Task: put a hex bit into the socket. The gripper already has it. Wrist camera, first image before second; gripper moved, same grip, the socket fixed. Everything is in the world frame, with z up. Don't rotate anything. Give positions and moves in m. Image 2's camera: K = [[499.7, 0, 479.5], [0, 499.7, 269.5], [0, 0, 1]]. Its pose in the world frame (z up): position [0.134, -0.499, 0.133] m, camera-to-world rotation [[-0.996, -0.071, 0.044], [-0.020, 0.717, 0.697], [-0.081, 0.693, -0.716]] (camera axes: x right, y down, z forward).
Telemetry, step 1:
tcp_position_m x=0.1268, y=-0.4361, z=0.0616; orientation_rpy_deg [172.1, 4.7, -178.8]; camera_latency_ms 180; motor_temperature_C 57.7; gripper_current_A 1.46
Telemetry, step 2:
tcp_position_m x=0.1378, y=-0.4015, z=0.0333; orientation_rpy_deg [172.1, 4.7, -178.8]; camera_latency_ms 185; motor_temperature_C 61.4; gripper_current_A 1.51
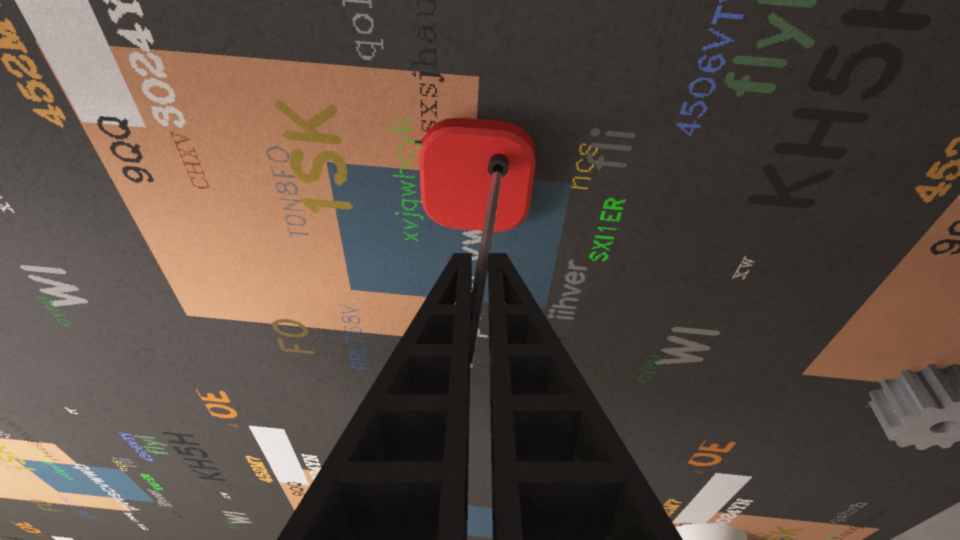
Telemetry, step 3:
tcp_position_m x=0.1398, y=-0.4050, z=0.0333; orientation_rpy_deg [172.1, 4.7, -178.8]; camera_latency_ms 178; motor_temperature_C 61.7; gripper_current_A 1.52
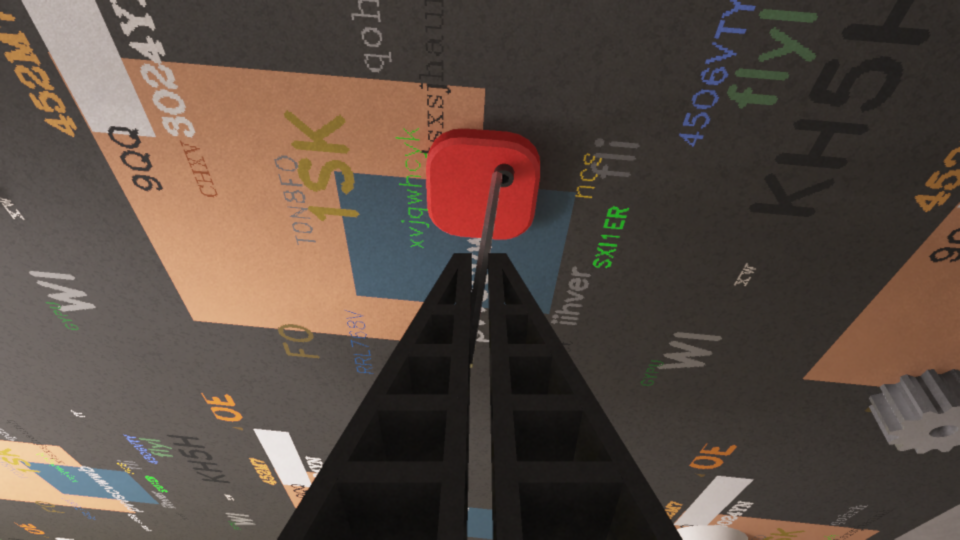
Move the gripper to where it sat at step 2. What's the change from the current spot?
x=-0.0020, y=0.0035, z=0.0000

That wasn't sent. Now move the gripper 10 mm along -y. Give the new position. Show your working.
Now at x=0.1398, y=-0.4050, z=0.0333
Move by x=0.0000, y=-0.0100, z=0.0000
x: 0.1398 + 0.0000 = 0.1398
y: -0.4050 - 0.0100 = -0.4150
z: 0.0333 + 0.0000 = 0.0333
Answer: x=0.1398, y=-0.4150, z=0.0333
